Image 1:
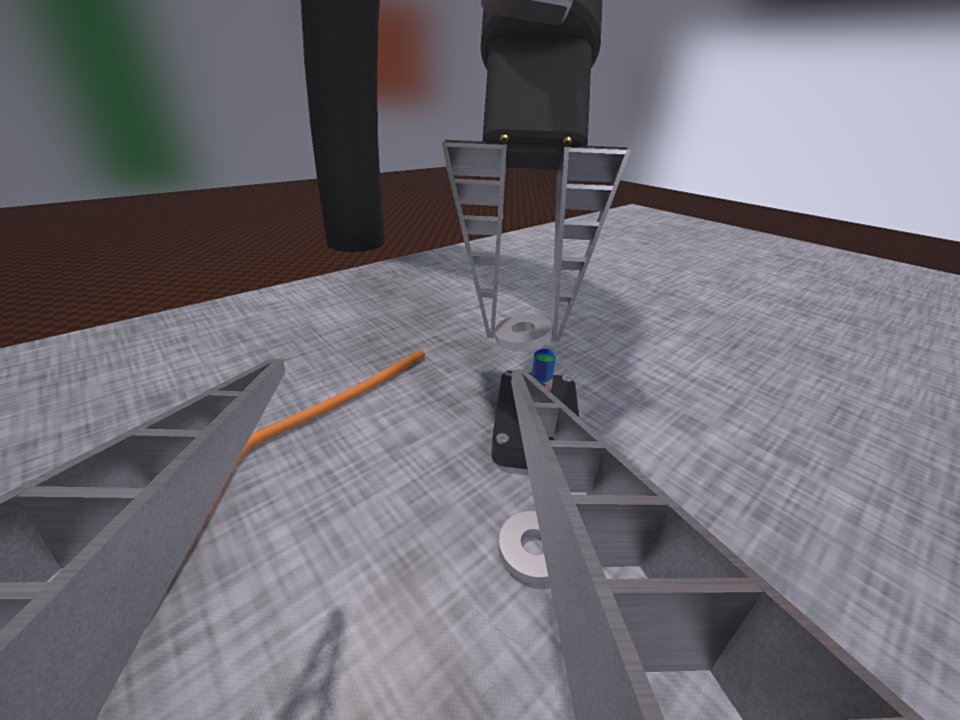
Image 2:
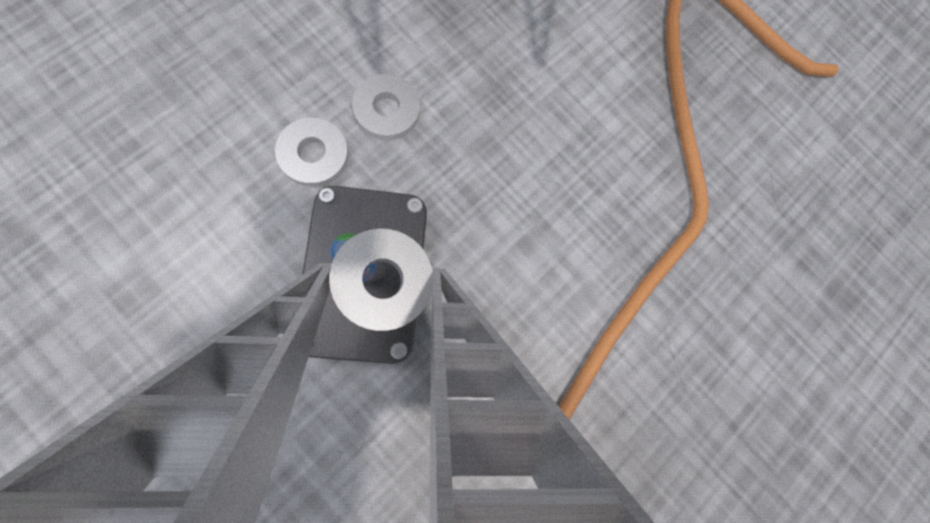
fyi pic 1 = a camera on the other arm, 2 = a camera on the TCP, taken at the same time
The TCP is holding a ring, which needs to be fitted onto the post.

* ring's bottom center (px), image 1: [523, 336]
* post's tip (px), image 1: [545, 352]
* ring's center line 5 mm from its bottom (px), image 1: [523, 328]
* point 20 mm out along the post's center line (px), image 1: [550, 318]
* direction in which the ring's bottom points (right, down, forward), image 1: [0.15, 0.83, 0.53]
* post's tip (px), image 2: [348, 249]
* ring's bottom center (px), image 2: [381, 281]
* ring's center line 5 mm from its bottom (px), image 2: [382, 278]
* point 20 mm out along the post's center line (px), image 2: [337, 235]
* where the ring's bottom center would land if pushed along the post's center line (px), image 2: [381, 282]
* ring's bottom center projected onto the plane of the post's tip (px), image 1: [523, 341]
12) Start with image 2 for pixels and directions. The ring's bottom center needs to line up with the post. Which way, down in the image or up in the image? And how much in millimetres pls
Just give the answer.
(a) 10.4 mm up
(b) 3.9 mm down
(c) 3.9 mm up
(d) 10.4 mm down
a
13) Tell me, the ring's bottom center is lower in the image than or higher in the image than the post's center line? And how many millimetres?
lower, 10.4 mm
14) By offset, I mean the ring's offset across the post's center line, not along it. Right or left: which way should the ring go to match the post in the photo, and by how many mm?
Left, 11.1 mm
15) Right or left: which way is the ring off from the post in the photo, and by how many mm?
Right, 11.1 mm
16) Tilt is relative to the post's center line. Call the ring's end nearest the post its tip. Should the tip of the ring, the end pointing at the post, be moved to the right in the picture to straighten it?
Yes
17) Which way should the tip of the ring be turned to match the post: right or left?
Right
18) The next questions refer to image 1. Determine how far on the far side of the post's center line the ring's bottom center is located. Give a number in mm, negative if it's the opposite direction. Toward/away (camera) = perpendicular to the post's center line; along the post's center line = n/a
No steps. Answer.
8.9
